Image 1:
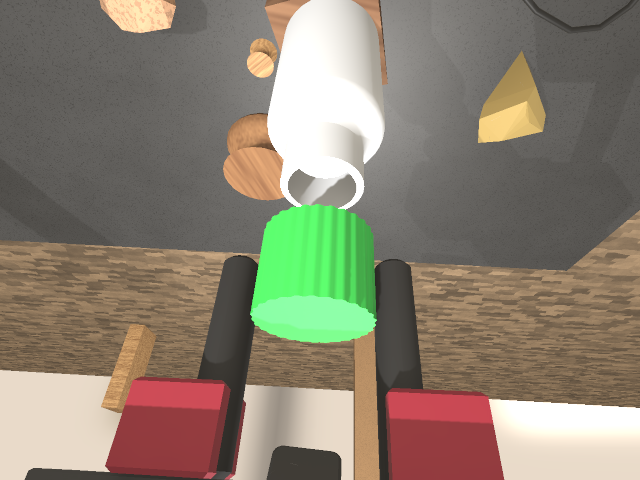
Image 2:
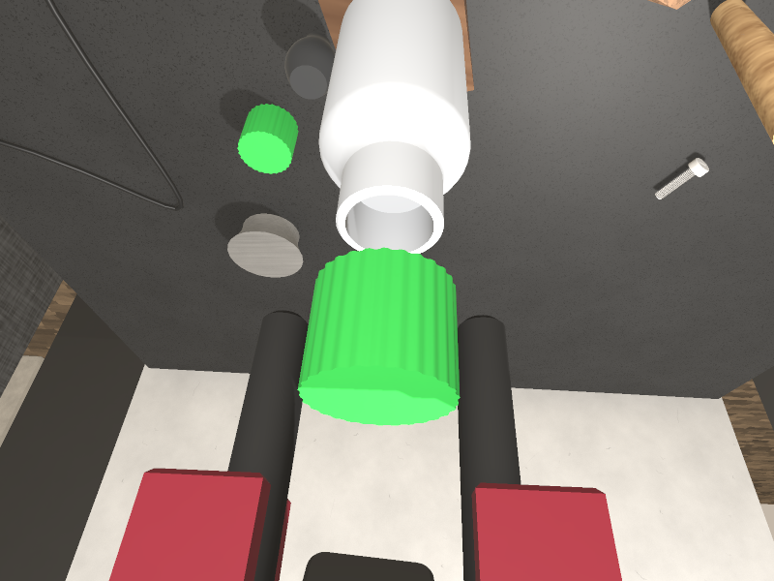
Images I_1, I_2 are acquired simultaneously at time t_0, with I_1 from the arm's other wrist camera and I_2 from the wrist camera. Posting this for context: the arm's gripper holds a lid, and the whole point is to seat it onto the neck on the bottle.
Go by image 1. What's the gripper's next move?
It's lined up and straight, so guide it straight on.
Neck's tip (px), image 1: [321, 188]
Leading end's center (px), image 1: [318, 238]
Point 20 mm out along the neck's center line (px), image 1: [318, 238]
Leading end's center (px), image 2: [385, 291]
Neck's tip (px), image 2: [389, 227]
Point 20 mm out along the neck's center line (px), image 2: [385, 292]
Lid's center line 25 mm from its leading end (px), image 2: [378, 394]
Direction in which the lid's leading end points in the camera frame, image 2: [0.05, -0.83, 0.56]
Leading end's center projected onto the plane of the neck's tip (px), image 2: [389, 226]
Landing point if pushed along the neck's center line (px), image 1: [321, 188]
